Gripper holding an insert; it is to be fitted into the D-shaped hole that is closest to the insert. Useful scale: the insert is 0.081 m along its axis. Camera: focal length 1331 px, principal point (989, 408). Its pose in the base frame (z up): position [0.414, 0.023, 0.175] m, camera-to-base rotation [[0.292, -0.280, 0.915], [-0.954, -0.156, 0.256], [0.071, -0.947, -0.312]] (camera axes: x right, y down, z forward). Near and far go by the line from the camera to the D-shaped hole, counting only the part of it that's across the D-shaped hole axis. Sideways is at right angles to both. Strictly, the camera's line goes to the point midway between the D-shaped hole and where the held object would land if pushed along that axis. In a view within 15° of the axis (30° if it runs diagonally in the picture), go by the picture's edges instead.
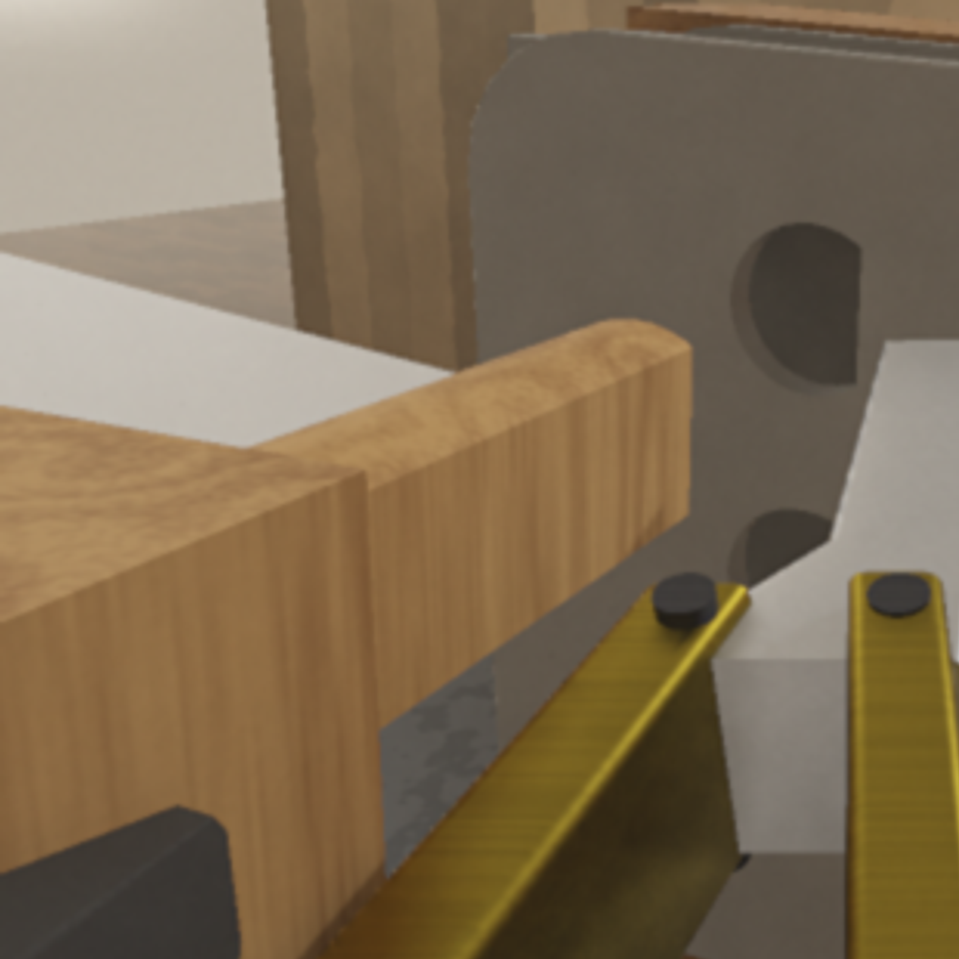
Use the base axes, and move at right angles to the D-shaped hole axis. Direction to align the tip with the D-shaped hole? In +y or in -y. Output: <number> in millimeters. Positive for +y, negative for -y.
+1.1
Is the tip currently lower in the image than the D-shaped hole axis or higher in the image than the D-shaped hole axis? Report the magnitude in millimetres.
2.3 mm lower
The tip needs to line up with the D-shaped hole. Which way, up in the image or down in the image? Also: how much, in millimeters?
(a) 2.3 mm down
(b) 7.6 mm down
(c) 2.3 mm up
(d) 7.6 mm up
c
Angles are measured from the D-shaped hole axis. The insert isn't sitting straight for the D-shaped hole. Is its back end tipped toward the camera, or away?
Toward
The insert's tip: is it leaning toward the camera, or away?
away
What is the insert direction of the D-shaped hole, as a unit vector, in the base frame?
[1.00, -0.01, 0.00]
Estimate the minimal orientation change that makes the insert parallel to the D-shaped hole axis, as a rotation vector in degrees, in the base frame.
[0, -3, -3]
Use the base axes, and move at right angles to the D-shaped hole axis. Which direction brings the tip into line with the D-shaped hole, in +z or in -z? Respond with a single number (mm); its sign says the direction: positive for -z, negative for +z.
-2.1
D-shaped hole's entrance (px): (809, 311)
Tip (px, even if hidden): (640, 420)
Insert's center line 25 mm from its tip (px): (489, 498)
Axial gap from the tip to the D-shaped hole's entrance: 41.0 mm
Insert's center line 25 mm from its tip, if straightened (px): (474, 508)
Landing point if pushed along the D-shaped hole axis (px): (817, 328)
